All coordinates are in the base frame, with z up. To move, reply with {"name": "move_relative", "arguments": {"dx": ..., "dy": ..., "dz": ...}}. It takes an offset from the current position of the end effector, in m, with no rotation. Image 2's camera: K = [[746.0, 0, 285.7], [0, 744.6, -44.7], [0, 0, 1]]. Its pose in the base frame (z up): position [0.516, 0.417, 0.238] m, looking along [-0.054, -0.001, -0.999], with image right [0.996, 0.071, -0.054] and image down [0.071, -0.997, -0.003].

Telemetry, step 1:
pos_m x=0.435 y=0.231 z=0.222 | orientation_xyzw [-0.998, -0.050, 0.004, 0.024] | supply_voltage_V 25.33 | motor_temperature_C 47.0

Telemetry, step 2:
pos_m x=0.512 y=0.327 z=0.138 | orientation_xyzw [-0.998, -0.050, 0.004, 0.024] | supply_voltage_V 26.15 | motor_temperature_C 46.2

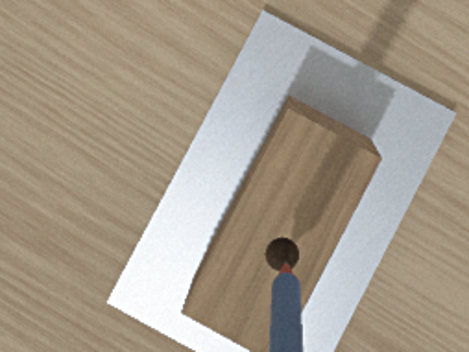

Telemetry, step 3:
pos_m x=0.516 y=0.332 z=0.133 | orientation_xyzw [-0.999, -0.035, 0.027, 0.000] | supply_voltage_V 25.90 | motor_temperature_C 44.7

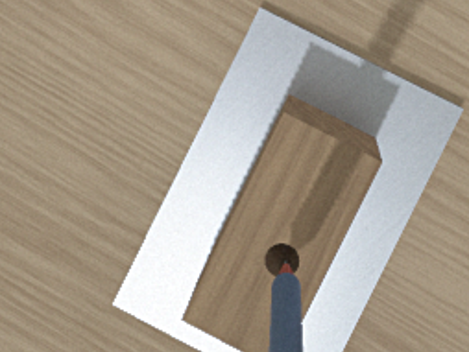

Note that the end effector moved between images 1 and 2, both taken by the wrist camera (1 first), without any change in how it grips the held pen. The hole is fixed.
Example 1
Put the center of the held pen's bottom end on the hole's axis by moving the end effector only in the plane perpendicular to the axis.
{"name": "move_relative", "arguments": {"dx": -0.001, "dy": 0.000, "dz": 0.000}}
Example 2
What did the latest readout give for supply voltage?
25.90 V
